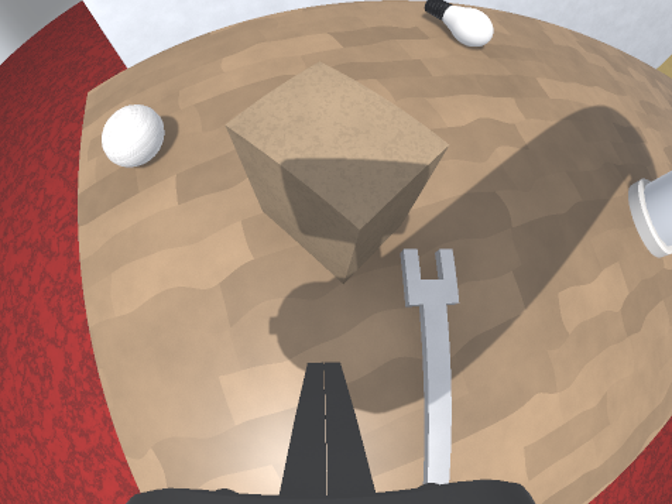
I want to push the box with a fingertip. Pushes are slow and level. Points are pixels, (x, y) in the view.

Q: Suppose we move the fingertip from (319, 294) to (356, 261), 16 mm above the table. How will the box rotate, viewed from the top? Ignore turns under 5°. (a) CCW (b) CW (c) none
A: a
